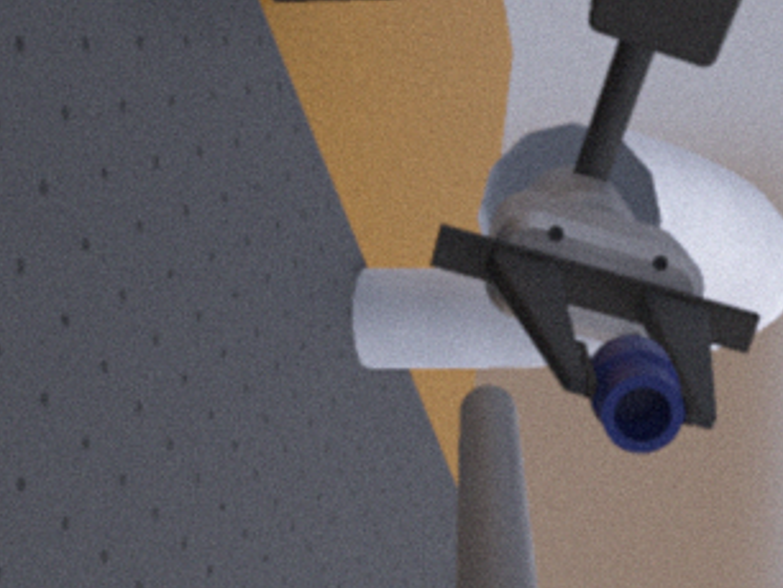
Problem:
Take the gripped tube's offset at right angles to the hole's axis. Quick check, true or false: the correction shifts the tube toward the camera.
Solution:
False
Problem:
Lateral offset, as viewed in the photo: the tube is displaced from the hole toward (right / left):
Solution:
Left
